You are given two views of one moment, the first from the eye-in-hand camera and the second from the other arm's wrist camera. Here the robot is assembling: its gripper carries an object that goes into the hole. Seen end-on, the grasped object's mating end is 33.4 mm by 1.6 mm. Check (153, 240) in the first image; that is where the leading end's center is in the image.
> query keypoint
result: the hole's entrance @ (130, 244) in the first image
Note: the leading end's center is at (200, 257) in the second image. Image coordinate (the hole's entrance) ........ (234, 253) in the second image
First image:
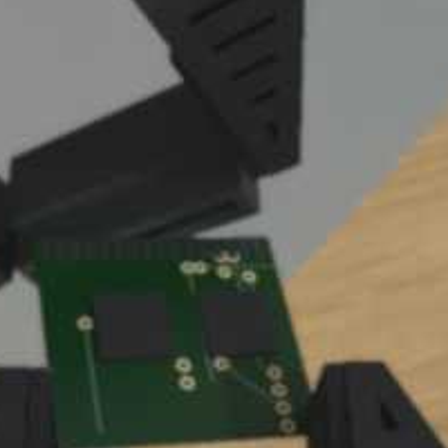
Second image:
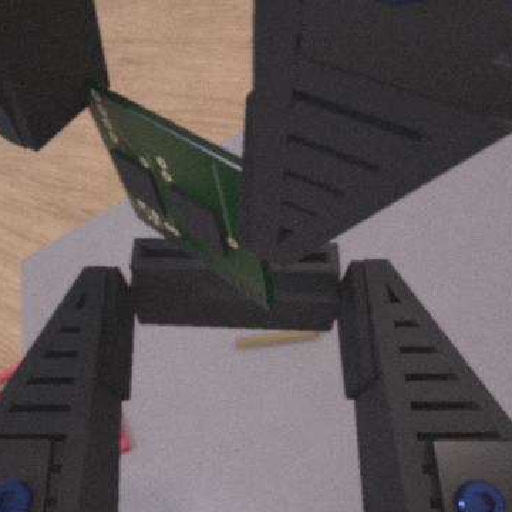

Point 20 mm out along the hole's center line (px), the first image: (128, 363)
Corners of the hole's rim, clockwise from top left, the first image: (33, 273), (232, 202), (238, 211), (41, 279)
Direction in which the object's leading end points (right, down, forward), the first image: [-0.13, -0.88, 0.46]
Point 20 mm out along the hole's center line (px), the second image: (233, 182)
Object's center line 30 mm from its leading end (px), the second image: (155, 121)
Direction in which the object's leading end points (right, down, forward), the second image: [0.20, 0.57, 0.80]
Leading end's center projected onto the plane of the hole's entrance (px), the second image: (201, 268)
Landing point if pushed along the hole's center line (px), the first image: (153, 218)
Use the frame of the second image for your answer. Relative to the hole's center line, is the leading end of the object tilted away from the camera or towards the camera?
Towards
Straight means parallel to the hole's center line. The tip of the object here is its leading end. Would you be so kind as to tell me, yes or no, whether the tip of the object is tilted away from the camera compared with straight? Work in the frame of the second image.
No
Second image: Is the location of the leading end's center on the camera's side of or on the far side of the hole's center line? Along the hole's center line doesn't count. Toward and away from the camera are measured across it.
Camera's side
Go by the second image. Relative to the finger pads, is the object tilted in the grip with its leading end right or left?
Right
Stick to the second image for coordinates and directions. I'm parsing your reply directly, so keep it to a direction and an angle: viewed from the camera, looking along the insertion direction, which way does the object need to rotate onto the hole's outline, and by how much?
counterclockwise 41°
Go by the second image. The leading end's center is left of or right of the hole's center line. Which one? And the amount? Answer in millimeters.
Left, 6 mm
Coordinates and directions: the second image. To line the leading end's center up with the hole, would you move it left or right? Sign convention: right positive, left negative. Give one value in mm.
+6
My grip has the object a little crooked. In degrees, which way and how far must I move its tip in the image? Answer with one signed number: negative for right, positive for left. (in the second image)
8°
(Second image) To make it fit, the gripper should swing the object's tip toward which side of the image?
Left
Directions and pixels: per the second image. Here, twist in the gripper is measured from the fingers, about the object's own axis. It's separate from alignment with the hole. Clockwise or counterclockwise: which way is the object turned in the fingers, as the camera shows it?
clockwise
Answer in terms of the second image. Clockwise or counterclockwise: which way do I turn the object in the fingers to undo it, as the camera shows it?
counterclockwise
